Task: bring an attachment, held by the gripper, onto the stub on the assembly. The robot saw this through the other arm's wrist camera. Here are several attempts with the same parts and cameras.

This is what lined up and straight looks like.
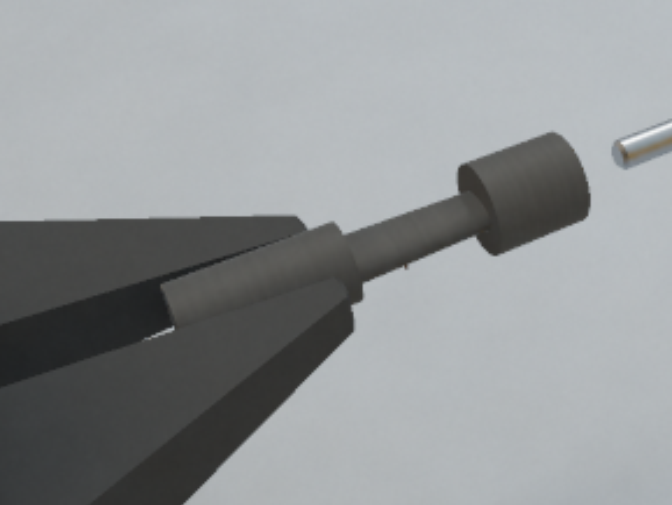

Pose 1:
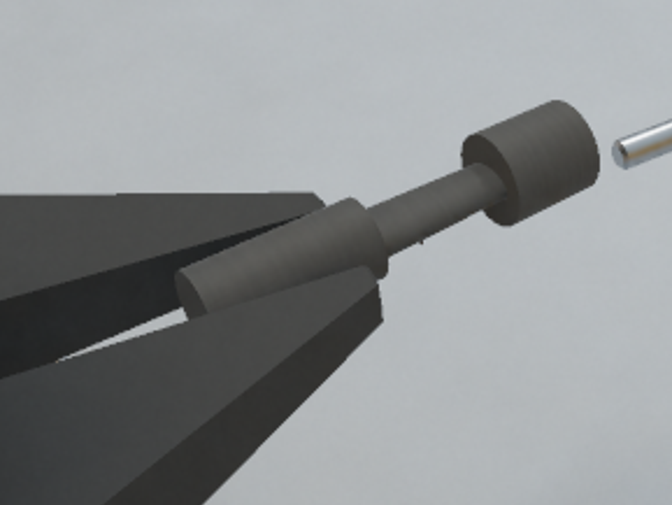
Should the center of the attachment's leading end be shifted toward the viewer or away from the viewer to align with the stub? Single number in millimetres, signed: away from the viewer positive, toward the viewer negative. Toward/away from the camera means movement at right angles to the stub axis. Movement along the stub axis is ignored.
2.5

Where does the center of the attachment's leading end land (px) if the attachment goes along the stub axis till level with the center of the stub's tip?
(612, 128)

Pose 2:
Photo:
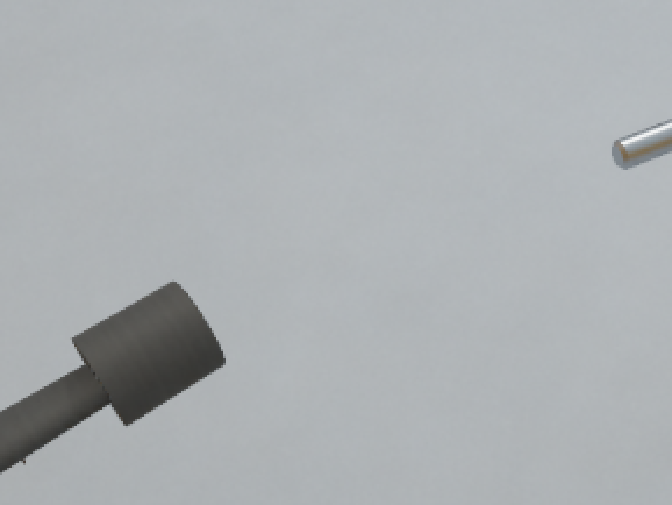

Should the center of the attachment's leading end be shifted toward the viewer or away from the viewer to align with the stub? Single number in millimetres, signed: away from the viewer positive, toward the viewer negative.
-21.1

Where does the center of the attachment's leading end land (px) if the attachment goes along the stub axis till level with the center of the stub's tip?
(574, 176)

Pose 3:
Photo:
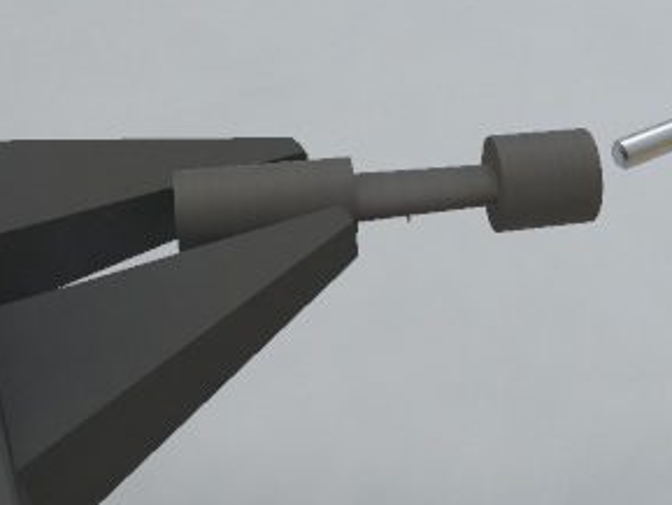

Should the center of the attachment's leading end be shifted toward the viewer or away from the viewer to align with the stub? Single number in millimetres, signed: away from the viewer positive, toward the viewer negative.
1.3

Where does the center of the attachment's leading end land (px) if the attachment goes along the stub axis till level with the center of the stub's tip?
(622, 161)

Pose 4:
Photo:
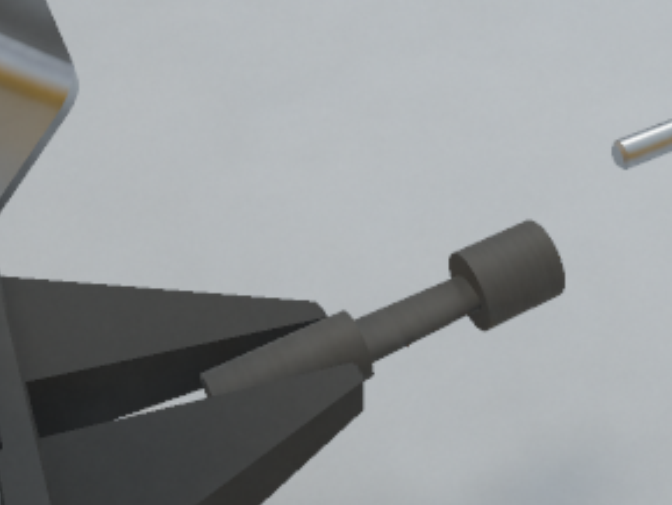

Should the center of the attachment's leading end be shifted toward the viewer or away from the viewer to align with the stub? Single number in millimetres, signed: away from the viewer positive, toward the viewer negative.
-32.0

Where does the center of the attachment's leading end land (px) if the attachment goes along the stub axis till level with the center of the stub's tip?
(578, 242)

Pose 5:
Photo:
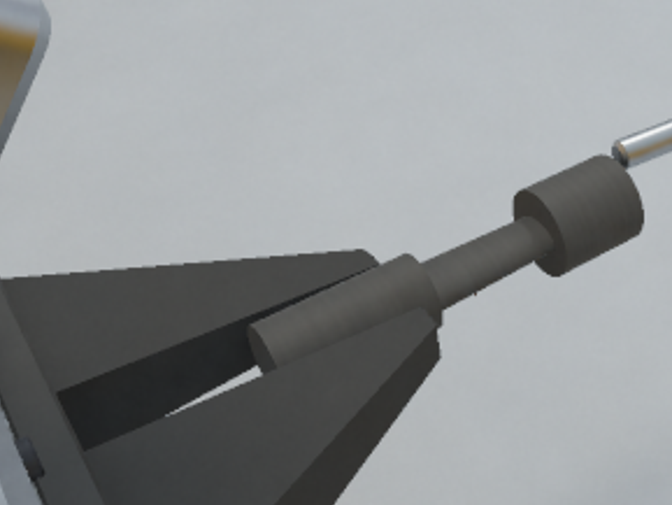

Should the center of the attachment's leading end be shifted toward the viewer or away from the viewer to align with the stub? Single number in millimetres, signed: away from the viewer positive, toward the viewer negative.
-4.2

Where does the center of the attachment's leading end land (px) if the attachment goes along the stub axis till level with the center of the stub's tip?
(621, 193)
